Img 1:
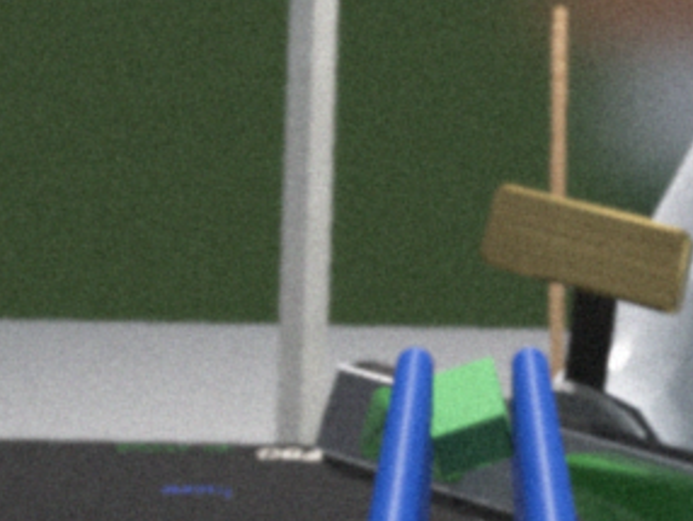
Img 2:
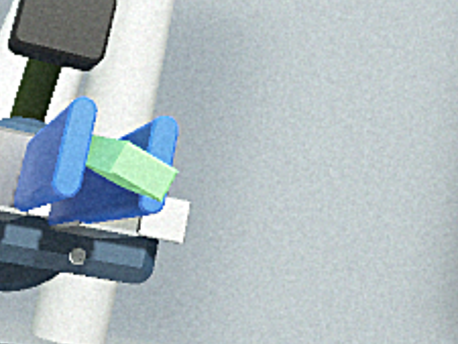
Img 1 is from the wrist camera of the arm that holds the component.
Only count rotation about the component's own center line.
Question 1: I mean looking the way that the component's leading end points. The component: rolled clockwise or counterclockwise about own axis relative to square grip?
Counterclockwise
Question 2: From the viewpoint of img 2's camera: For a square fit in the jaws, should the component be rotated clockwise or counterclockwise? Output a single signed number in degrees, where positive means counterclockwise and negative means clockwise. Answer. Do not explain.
+17
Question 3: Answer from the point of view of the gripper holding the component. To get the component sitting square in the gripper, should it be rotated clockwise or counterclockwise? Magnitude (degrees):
Clockwise, 17°
